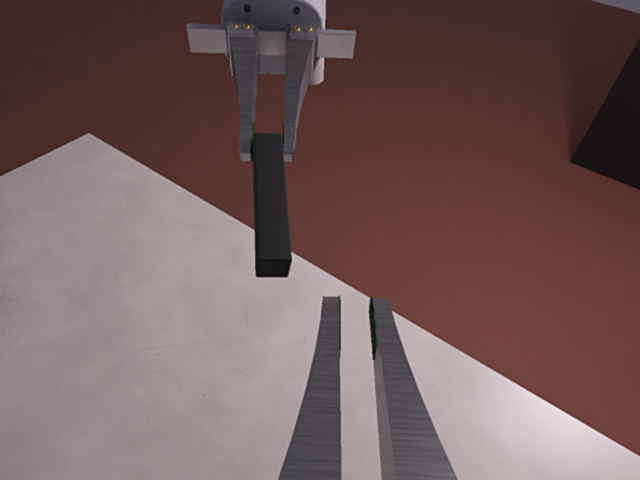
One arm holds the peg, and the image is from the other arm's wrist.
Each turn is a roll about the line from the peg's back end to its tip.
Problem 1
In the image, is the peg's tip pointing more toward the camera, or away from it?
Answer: toward
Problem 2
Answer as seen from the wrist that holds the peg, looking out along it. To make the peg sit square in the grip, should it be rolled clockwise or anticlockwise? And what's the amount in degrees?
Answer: clockwise, 6.4°
